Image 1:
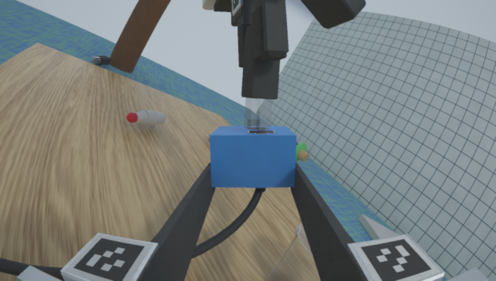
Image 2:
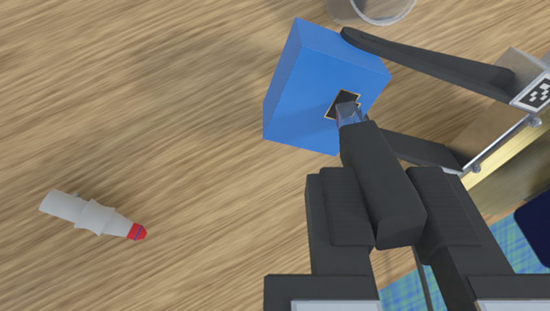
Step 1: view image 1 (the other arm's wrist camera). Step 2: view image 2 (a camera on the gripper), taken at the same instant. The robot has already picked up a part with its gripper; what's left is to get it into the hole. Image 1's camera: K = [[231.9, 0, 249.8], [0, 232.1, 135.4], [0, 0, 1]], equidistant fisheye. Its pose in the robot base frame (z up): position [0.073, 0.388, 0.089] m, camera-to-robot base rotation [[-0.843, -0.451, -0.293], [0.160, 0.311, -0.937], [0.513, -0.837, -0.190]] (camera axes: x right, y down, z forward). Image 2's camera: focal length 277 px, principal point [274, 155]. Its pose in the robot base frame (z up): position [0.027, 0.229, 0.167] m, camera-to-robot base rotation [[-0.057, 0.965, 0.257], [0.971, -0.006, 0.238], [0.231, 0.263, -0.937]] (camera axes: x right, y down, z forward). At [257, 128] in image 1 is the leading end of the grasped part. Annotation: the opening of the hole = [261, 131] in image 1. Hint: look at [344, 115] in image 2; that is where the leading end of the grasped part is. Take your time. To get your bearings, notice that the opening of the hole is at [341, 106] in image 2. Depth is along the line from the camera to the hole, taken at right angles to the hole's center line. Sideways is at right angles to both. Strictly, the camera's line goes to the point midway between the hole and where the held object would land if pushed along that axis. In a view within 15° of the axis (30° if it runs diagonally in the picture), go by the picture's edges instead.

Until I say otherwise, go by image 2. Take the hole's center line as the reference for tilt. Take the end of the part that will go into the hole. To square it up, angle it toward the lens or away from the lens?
Toward the lens
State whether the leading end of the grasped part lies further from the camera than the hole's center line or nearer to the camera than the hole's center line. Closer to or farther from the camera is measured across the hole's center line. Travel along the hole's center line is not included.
Further
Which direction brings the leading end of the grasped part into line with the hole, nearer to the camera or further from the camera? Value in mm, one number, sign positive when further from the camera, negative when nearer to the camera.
-3.0
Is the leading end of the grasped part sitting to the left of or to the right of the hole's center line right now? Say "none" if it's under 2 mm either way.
none
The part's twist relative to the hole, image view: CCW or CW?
CCW
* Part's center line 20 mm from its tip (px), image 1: [259, 88]
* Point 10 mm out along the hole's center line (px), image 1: [261, 112]
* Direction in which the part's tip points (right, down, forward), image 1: [-0.06, 0.98, 0.20]
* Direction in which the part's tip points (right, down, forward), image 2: [-0.07, -0.66, 0.74]
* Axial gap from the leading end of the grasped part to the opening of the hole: 2.1 mm
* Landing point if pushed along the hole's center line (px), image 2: [343, 112]
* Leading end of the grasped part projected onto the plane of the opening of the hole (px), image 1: [257, 132]
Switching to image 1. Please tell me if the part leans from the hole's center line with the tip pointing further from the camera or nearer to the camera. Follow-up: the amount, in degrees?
1° further
